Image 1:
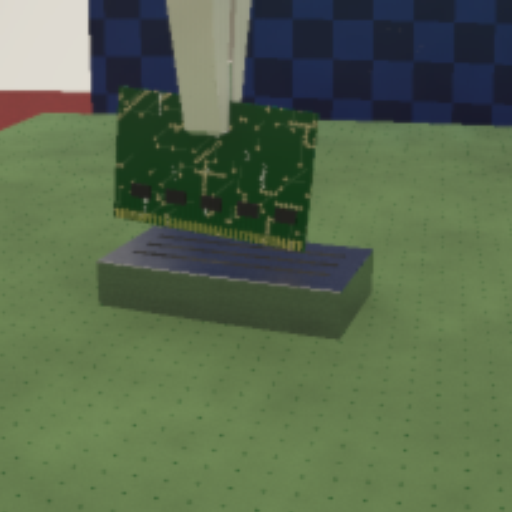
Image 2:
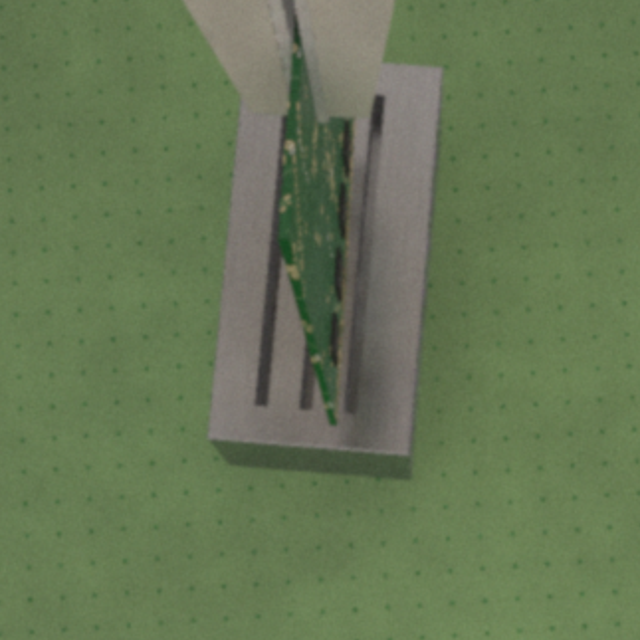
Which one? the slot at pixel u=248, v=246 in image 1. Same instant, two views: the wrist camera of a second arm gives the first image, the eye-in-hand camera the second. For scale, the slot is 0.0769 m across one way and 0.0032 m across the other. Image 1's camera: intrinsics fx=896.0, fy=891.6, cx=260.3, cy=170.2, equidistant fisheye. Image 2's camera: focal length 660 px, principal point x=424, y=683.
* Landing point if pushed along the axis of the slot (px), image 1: x=206, y=257
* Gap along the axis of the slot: 0.94 cm
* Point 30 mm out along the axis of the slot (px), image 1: x=247, y=170
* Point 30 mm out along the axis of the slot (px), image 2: x=240, y=135
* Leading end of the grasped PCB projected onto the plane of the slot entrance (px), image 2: x=348, y=292

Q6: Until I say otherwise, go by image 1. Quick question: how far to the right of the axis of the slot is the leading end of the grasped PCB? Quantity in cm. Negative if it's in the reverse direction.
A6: -1.58
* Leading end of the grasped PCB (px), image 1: x=206, y=233
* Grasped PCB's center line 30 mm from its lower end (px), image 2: x=323, y=136
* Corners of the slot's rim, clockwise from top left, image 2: x=284, y=87, x=297, y=89, x=267, y=406, x=254, y=405
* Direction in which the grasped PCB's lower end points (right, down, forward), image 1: [-0.08, 0.96, 0.26]

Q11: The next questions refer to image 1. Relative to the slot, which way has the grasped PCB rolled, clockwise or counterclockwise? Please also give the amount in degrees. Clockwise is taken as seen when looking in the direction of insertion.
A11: Counterclockwise, 3°

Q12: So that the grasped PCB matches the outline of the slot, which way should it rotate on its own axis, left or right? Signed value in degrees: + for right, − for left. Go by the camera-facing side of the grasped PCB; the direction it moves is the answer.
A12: -3
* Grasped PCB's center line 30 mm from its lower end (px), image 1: x=211, y=155
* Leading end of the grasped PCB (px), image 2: x=343, y=265

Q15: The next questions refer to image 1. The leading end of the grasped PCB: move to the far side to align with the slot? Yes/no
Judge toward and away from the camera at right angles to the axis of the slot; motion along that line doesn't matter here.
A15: Yes

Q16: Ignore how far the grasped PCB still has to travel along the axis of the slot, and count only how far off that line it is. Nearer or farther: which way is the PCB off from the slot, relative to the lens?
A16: Nearer

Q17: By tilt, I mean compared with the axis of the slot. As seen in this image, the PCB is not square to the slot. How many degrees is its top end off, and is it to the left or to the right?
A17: 5 degrees, to the right

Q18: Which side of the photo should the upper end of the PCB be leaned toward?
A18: The left.

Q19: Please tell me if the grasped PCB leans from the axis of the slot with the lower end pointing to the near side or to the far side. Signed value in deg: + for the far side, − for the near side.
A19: 2

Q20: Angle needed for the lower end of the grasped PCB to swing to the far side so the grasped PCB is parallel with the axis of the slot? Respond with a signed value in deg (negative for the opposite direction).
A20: -2
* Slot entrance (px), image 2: x=276, y=245
